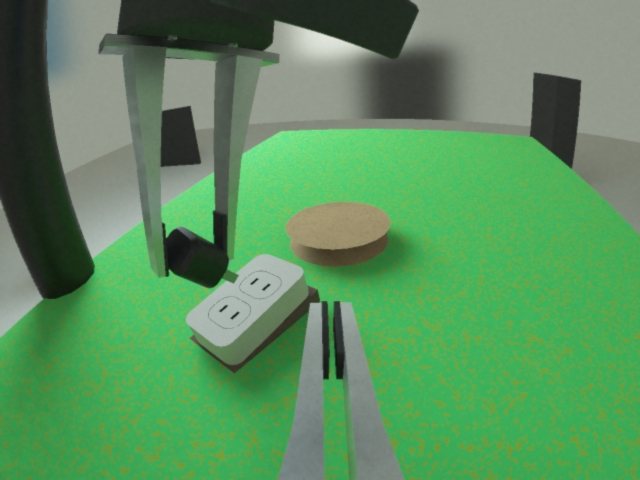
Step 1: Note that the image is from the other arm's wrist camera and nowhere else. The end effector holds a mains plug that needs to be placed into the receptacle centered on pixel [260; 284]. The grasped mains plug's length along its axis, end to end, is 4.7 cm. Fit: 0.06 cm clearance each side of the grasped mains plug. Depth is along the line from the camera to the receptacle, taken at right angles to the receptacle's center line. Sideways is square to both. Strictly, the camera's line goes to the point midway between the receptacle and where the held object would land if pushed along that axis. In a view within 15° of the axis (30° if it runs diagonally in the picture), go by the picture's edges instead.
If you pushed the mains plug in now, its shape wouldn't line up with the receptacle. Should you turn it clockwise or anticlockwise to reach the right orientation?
Turn it anticlockwise.
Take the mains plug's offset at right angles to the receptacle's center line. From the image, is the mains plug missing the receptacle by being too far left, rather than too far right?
Yes
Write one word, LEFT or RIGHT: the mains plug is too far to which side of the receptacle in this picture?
LEFT
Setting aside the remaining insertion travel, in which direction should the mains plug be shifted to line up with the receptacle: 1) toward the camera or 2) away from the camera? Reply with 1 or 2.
2
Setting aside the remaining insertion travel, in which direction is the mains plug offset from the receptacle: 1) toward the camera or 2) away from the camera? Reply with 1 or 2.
1
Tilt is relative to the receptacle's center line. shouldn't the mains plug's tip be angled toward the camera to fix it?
yes
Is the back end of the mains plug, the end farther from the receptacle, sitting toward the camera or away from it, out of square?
Toward the camera
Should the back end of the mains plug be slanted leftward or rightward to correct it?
It should be slanted rightward.
